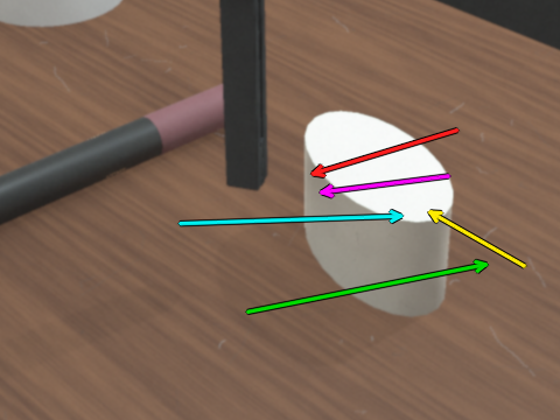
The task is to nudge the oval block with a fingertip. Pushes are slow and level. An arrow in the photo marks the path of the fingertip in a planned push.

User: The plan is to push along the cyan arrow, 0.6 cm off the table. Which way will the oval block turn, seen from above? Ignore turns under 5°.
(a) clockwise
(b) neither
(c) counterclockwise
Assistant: a
